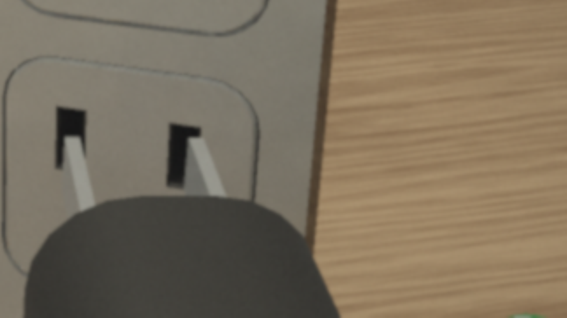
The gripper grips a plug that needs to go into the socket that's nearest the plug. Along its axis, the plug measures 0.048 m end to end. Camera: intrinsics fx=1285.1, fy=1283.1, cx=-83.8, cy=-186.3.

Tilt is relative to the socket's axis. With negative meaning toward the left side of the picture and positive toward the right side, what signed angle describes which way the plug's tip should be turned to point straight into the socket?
+18.2°

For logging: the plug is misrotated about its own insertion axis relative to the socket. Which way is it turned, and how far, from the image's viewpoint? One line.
clockwise 1.7 degrees

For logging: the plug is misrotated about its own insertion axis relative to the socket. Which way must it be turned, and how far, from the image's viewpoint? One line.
counterclockwise 1.7 degrees

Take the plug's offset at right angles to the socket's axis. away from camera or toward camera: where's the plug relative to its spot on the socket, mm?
toward camera, 5.6 mm

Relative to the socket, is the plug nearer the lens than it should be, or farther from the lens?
Nearer

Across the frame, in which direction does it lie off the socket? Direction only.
right
